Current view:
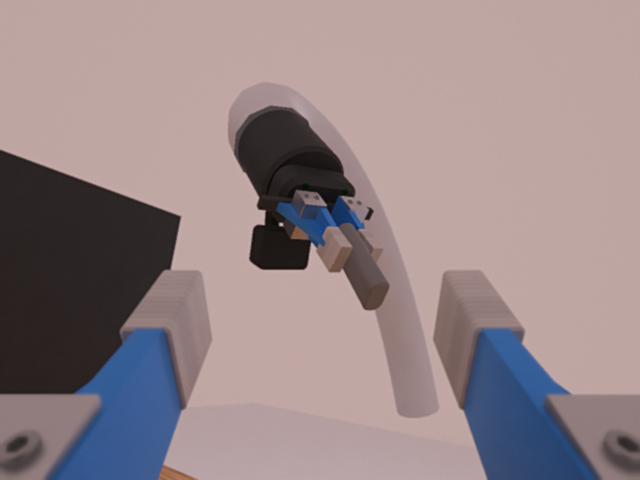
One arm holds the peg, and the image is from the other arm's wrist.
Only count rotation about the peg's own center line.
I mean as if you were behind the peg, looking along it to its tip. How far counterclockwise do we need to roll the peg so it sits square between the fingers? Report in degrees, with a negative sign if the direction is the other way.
11.3

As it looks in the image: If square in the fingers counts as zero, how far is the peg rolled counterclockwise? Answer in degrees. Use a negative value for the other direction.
11.3

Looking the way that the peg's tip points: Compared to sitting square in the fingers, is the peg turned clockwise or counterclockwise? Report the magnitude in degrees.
11.3° clockwise

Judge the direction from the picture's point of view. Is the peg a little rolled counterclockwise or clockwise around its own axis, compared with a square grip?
counterclockwise
